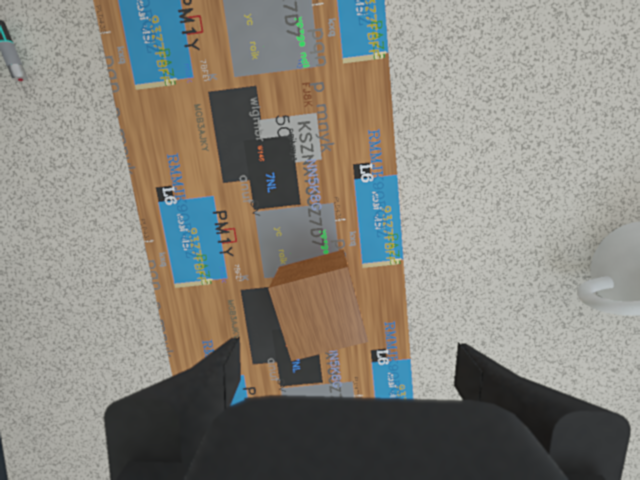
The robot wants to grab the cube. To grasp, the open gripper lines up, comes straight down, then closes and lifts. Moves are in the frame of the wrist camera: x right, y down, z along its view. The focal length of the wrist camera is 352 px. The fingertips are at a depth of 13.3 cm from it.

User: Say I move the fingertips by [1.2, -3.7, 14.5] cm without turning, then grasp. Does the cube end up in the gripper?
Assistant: No
